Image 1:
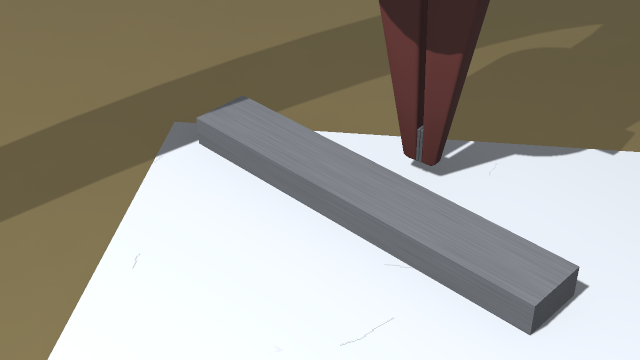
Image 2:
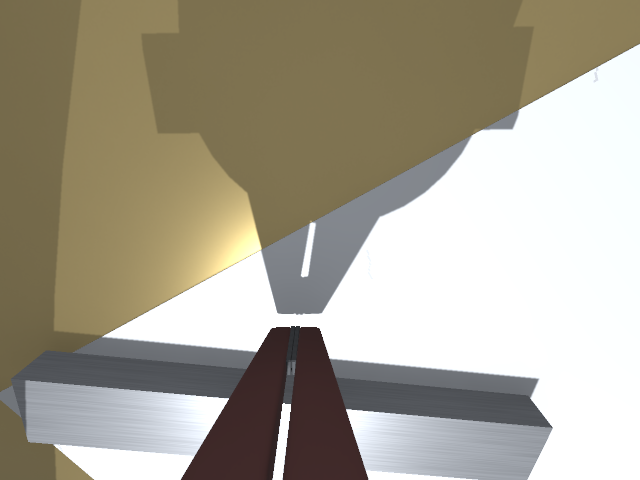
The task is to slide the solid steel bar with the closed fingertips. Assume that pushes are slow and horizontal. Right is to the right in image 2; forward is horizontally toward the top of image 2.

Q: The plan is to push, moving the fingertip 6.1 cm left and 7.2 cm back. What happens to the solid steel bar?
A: It slides, and turns counterclockwise by about 30° (seen from above).

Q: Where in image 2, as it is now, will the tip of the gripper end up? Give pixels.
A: (160, 471)

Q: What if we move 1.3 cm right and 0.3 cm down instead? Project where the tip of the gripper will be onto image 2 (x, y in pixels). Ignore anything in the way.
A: (332, 326)
